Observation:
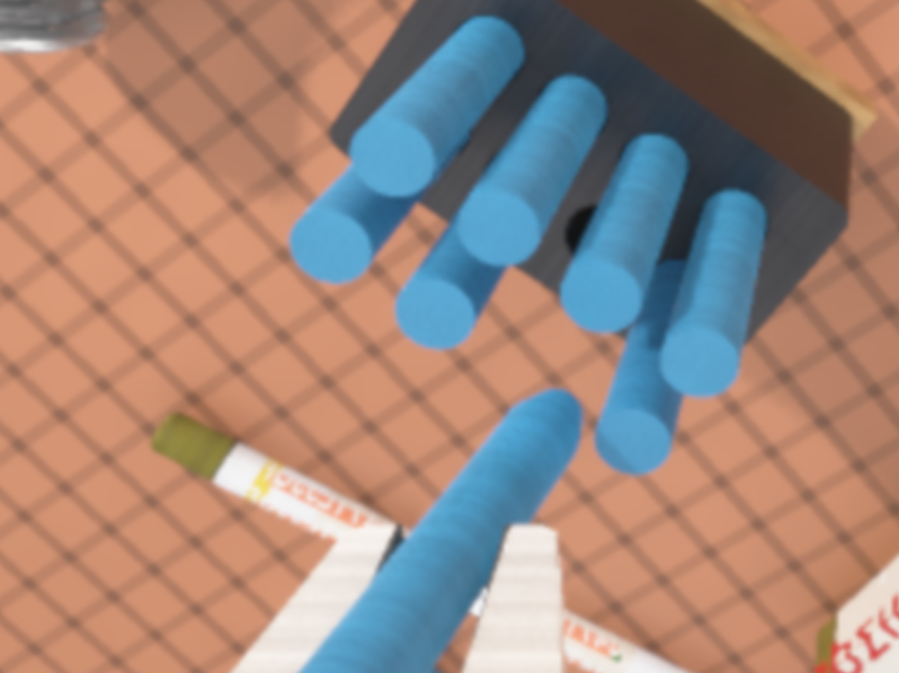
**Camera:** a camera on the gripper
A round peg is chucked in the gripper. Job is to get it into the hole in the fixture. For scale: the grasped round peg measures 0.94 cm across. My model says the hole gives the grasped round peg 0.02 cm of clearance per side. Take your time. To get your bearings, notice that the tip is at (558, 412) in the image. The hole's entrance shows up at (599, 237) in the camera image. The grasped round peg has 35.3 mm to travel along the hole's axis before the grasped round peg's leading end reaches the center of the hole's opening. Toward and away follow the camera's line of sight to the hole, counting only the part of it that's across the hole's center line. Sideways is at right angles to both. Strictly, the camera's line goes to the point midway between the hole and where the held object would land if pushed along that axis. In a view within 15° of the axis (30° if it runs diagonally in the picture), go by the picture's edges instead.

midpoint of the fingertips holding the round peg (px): (456, 539)
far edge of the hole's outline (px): (587, 264)
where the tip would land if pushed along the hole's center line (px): (611, 279)
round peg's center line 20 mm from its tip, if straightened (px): (517, 513)
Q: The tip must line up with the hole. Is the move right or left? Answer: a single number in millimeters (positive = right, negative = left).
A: -4.1
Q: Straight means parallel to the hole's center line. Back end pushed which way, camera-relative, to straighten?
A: Away from the camera.
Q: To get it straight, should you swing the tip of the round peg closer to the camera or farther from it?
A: closer
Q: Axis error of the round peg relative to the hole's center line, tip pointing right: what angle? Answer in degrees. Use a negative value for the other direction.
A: 8
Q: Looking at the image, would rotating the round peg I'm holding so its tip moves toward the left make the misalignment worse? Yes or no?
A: No
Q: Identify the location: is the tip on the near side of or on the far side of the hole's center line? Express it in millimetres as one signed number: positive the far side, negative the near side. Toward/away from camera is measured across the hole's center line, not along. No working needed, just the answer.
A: 5.8
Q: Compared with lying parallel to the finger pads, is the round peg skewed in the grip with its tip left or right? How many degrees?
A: 8° right
